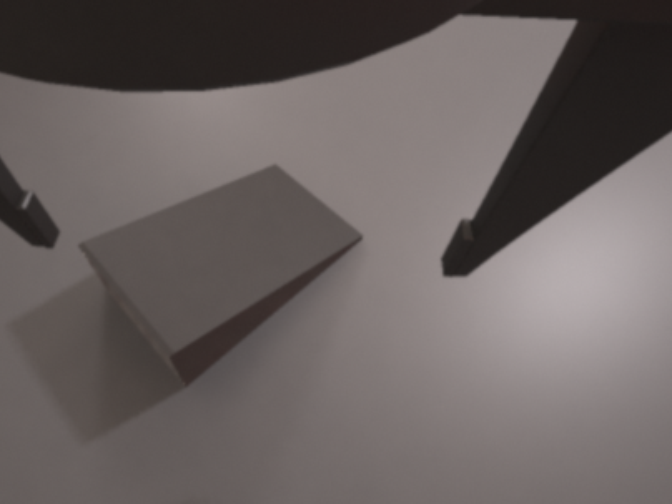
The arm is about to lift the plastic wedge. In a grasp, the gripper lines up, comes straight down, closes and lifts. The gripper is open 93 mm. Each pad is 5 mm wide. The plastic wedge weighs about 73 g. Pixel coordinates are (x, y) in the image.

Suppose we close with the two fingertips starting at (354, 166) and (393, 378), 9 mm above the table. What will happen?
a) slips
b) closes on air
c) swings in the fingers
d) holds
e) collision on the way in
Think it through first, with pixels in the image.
Way in: clear.
Between the pads: nothing. They close 6 mm short of it.
Answer: b
